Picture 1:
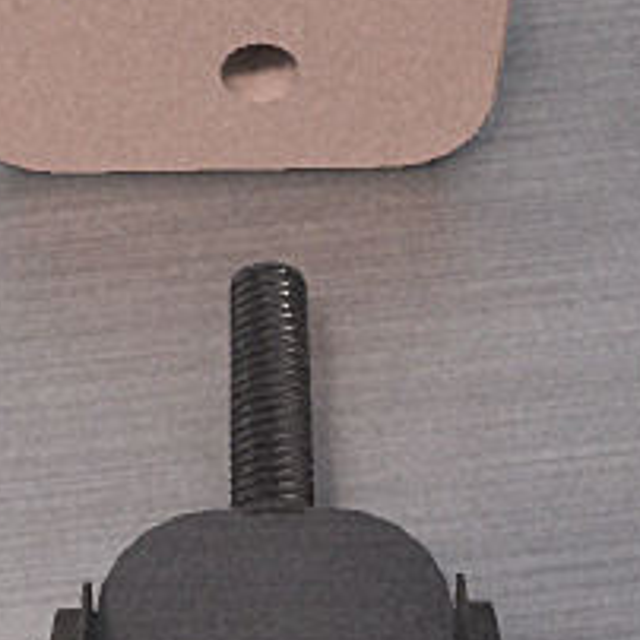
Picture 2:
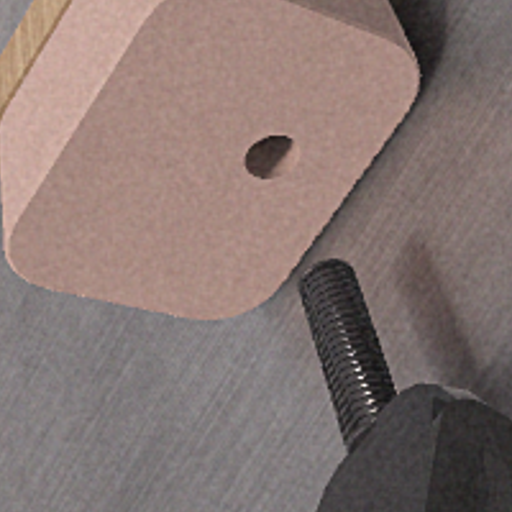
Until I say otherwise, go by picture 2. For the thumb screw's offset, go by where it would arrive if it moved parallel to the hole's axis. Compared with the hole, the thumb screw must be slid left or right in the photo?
Left

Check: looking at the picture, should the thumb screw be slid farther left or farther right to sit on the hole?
Farther left

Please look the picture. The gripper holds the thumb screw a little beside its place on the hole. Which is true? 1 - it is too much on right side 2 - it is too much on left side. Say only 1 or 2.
1

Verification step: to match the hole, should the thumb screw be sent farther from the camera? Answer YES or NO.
NO

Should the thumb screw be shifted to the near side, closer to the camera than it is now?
Yes
